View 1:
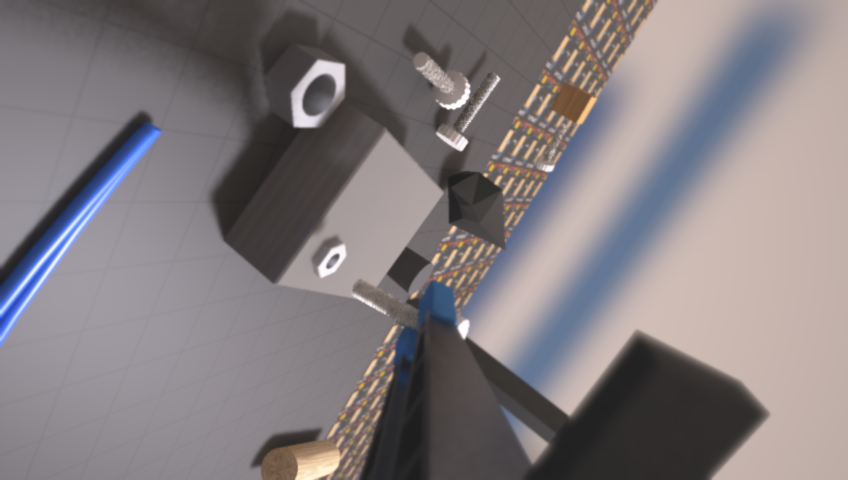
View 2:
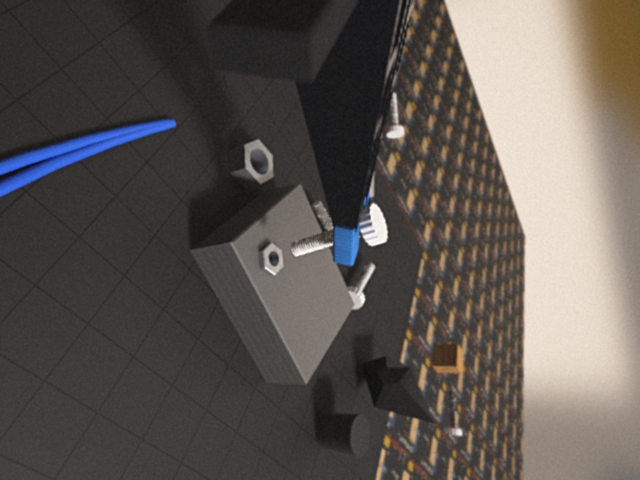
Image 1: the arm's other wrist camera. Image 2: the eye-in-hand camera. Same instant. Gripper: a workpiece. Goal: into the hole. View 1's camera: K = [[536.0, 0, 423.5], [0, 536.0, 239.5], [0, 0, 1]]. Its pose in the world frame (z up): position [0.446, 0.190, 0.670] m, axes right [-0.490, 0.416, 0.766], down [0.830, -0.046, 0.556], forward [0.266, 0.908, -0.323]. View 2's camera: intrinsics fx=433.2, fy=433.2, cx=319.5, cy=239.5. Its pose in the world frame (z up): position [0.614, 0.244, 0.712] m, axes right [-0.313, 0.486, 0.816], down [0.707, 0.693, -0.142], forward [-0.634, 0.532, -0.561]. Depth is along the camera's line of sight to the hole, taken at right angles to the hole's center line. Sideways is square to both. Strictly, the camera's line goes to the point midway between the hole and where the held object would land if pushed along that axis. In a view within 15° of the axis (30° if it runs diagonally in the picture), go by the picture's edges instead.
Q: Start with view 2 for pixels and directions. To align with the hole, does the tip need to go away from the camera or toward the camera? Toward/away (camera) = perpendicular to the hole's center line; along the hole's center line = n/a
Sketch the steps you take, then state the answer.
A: View 2: tip at (294, 249), hole at (273, 258)
View 1: tip at (356, 287), hole at (332, 261)
Let g be the gap along the axis, d the offset away from view 2's camera, and s the offset downward in view 2
s ≈ -2.5 mm
In view 2 it looks 8.6 mm out along the axis: 0.76 g + 0.65 d + 0.01 s = 8.6
In view 1 it looks 1.6 mm across the axis (down is positive): -0.96 d + 0.29 s = 1.6
Solving: g = 13.4 mm, d = -2.4 mm
Answer: away
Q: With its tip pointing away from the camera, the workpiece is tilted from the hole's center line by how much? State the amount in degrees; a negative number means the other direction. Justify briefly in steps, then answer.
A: Tip at (294, 249)
30 mm back along its center line: (363, 227)
If it were straight, that would be at (361, 237)
The difference has a component of 4.9 px away from the camera
At about 1.35 px/mm, that's 4.9 / 1.35 = 3.6 mm
Its tail end leans asin(3.6 / 30) = 7° that way, so its tip points toward the camera
Answer: -7
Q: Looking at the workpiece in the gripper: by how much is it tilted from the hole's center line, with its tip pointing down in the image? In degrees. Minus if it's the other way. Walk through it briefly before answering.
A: Tip at (294, 249)
30 mm back along its center line: (363, 227)
If it were straight, that would be at (361, 237)
The difference has a component of 10.3 px up in the image
At about 2.81 px/mm, that's 10.3 / 2.81 = 3.7 mm
Its tail end leans asin(3.7 / 30) = 7° that way, so its tip points down in the image
Answer: 7
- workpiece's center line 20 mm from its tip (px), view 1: (410, 316)
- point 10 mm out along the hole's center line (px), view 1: (355, 279)
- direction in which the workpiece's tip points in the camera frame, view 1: [-0.83, -0.41, 0.37]
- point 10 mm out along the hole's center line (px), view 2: (292, 255)
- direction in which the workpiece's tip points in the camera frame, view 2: [-0.85, 0.27, 0.45]
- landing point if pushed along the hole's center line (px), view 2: (269, 253)
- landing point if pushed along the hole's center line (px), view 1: (326, 262)
